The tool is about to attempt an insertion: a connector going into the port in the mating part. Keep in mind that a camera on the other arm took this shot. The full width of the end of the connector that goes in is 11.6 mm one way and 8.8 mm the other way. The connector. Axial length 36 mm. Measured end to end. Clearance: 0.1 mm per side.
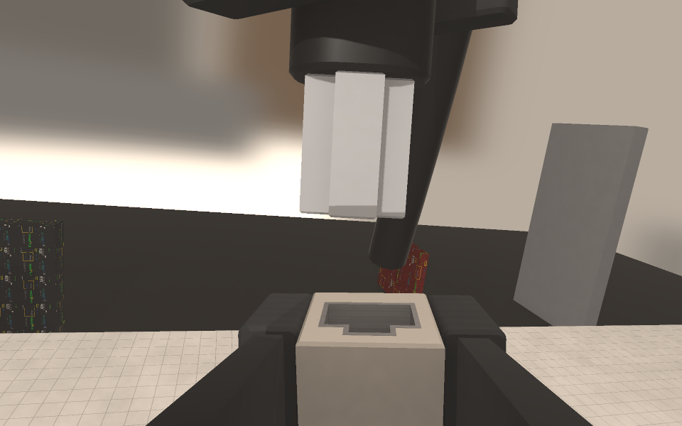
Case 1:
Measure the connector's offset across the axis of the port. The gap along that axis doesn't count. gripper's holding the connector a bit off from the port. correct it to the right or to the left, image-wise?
to the right

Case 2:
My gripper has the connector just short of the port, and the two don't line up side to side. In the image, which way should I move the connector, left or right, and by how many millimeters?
Right, 2.2 mm

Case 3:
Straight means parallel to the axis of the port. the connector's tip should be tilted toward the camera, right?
no

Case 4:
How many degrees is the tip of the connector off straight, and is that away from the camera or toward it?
4°, toward the camera

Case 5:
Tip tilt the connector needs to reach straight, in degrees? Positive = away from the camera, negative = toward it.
+4°

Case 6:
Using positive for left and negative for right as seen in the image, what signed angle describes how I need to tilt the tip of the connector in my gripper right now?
-4°

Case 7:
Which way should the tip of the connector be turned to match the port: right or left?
Right

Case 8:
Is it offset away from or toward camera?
Toward

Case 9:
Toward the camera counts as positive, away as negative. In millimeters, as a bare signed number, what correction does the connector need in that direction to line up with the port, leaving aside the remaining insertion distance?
-6.1

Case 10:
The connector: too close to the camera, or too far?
Too close
